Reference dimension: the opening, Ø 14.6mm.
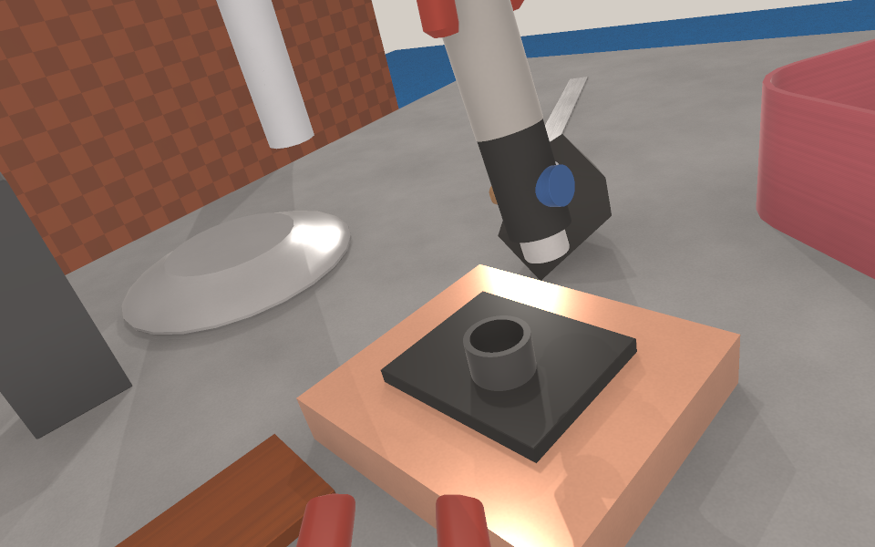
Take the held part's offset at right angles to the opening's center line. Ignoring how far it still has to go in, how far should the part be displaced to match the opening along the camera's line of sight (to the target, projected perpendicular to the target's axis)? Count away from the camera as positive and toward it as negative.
-17.5 mm
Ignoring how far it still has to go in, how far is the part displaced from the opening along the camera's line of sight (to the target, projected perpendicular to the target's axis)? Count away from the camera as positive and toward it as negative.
+17.5 mm
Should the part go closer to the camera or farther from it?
Closer
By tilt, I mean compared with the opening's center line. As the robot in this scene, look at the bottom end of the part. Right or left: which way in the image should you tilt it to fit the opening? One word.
left
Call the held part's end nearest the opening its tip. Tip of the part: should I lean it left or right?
Left.
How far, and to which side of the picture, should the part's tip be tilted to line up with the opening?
8° to the left
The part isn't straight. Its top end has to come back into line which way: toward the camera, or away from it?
toward
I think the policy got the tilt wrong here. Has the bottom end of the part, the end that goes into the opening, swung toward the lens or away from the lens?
toward
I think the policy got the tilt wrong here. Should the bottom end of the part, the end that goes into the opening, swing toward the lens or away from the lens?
away
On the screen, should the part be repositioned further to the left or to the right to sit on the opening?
It should be repositioned further to the left.
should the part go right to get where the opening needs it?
no
